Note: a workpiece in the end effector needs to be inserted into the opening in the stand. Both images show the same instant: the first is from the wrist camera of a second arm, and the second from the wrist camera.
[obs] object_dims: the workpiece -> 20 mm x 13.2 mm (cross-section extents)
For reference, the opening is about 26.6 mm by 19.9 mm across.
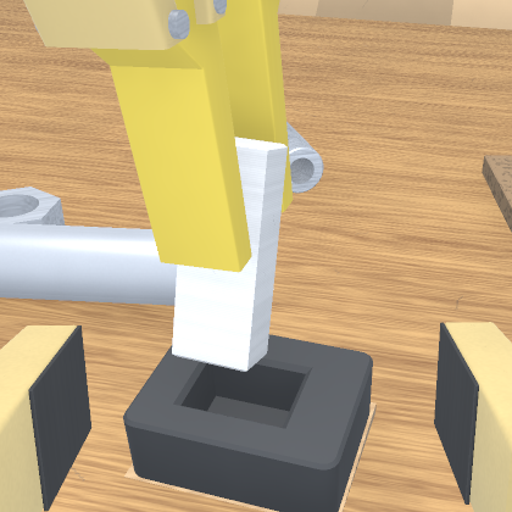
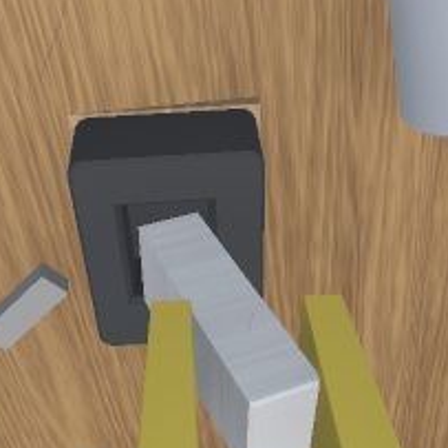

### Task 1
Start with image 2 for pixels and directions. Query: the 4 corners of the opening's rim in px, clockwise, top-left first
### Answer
[120, 209], [210, 203], [214, 295], [133, 300]

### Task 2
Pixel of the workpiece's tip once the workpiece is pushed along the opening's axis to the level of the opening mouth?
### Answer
[168, 233]

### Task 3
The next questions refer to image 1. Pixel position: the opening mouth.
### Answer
[244, 385]

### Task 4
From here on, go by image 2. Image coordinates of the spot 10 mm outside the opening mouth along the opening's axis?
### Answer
[170, 282]

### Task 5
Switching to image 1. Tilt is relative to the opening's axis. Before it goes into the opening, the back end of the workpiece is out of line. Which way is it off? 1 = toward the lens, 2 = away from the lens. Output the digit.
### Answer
2

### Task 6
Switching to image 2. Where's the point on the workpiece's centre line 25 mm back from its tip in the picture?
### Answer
[215, 327]

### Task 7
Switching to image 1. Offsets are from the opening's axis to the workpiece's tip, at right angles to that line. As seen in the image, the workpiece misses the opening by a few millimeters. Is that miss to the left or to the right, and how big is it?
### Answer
To the left, 5.5 mm

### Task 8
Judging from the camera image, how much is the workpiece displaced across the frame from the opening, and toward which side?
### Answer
5.5 mm toward the left

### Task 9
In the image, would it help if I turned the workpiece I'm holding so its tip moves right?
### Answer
Yes

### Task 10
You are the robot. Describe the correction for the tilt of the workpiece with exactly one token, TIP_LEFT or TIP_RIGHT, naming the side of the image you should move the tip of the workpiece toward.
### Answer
TIP_RIGHT

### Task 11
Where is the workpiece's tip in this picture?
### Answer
[220, 356]

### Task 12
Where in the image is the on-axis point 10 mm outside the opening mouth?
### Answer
[242, 355]

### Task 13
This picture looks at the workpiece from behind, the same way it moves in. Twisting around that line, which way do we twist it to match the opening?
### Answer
Counterclockwise.

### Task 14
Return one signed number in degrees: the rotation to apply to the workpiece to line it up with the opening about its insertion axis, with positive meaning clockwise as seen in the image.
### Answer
-2

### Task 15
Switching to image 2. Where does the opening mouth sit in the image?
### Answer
[169, 254]

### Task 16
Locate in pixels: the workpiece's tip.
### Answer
[168, 255]

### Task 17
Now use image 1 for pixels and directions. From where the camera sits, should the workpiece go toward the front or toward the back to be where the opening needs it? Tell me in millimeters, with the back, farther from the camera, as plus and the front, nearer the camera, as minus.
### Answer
-2.7 mm

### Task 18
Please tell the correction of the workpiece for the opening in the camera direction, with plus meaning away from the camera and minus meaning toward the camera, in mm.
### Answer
-2.7 mm

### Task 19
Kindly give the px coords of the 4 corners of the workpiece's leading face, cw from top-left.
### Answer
[175, 356], [196, 341], [263, 356], [245, 372]

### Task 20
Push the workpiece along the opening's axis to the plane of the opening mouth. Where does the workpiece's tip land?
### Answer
[222, 380]

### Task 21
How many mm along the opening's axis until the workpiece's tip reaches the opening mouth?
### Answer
8.2 mm

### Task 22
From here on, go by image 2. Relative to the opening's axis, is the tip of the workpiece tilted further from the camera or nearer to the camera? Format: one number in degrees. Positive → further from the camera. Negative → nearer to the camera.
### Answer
1
